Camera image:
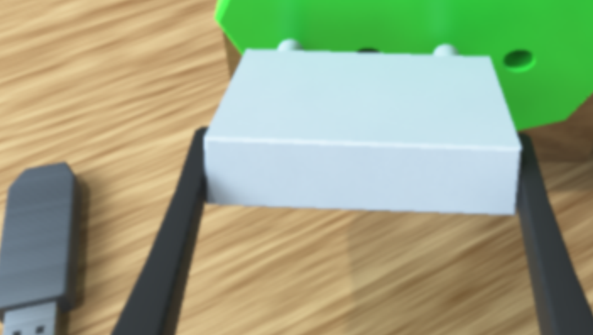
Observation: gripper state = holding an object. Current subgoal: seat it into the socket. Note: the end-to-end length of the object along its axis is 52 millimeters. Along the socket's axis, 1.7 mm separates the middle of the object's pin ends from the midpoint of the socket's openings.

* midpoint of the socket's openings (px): (443, 60)
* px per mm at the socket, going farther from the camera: 2.9
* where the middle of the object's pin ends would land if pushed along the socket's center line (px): (368, 47)

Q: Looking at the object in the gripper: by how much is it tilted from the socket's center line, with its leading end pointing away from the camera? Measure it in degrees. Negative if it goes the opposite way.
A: 28

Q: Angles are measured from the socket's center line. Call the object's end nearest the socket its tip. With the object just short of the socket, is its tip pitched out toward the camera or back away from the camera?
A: Back away from the camera

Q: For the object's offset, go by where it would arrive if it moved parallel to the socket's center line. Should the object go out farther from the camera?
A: Yes

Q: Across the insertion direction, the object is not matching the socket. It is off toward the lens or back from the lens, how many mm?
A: Toward the lens, 5.4 mm.

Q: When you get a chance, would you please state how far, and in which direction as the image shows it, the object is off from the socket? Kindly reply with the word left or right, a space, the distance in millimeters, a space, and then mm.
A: left 16.7 mm
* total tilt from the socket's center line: 28°
